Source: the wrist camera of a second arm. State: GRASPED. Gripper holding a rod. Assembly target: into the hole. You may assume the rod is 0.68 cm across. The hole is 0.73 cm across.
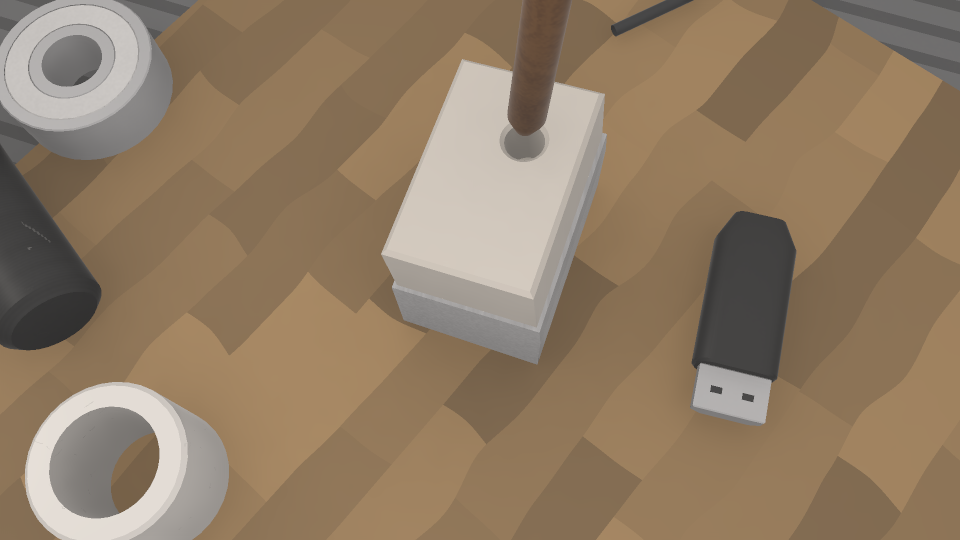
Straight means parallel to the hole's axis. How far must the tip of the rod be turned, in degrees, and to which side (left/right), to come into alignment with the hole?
8 degrees, right
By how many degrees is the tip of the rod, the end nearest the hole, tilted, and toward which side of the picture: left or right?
8° to the left
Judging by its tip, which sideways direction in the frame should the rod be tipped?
Right
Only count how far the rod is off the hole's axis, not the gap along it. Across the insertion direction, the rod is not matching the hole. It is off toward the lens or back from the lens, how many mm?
Back from the lens, 1.3 mm.
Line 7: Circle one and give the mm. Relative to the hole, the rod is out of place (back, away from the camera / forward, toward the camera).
Back, away from the camera, 1.3 mm
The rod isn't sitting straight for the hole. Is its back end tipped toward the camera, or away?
Toward
